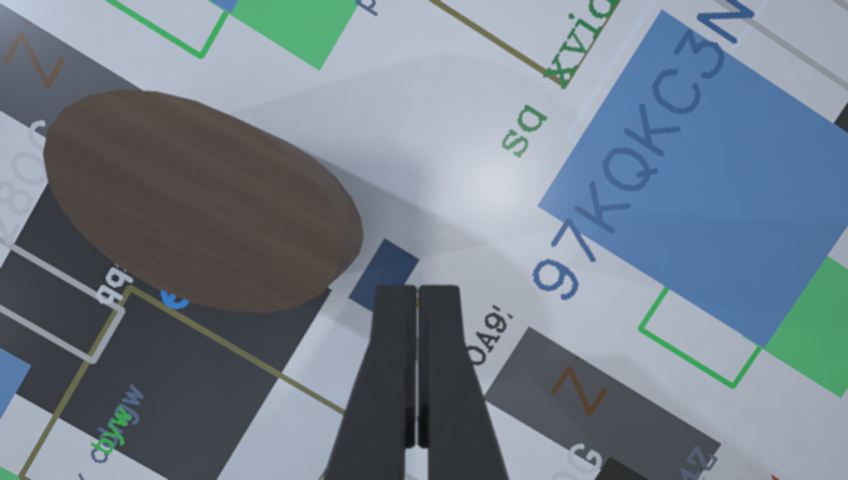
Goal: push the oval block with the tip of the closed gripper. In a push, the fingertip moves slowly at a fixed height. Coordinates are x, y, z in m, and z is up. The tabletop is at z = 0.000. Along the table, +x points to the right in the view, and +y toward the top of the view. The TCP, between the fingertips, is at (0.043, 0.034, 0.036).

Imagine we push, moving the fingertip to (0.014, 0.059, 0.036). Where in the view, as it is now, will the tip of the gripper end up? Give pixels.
(297, 204)

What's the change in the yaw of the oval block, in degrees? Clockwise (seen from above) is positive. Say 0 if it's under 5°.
-15

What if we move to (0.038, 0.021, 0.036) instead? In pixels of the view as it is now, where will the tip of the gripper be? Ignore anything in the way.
(399, 356)

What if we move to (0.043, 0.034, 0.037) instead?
(417, 307)

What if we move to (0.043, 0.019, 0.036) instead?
(417, 364)

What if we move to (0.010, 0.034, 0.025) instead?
(293, 298)

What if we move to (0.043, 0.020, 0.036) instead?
(417, 361)
